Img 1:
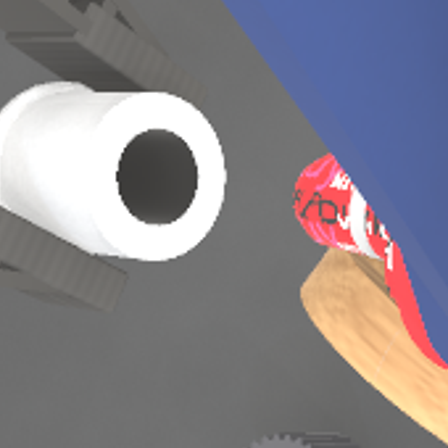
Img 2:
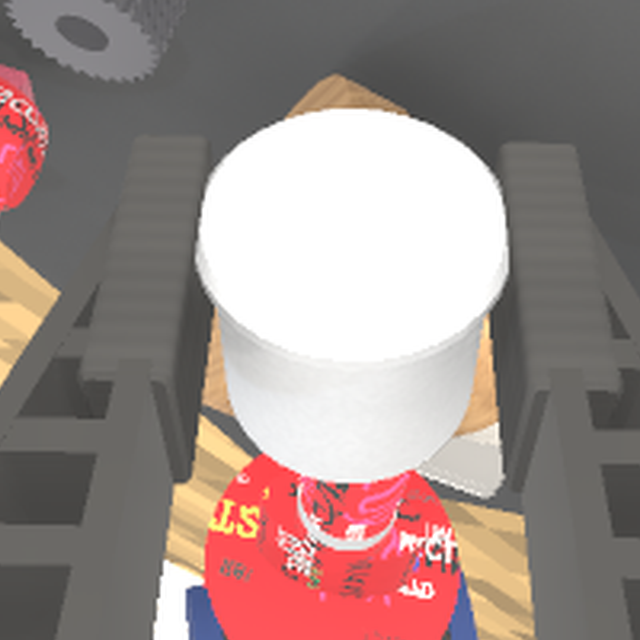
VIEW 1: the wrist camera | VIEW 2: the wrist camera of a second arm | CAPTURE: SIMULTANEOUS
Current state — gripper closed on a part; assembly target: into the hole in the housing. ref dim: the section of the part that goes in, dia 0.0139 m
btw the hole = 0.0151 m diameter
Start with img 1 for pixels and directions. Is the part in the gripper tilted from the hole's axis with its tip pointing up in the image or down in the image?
Up

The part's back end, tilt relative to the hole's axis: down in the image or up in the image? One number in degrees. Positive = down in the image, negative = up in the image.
5.5

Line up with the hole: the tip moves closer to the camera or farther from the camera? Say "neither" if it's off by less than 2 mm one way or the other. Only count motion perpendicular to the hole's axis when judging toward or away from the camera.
Closer

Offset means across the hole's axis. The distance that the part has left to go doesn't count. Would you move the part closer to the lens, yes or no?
Yes
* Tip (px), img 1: (322, 196)
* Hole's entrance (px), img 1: (158, 177)
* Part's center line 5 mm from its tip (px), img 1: (346, 201)
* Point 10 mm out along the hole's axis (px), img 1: (202, 180)
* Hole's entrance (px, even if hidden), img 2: (349, 364)
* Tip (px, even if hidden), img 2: (362, 440)
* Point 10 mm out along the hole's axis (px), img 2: (348, 414)
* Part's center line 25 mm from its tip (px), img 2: (339, 529)
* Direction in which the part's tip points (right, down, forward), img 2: [0.12, -0.75, -0.65]
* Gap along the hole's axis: 27.9 mm
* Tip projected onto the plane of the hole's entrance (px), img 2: (368, 310)
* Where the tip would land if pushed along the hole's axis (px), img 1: (194, 186)

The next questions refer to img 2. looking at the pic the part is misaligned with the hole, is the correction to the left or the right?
to the left

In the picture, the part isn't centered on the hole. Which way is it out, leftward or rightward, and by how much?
Rightward, 1.8 mm
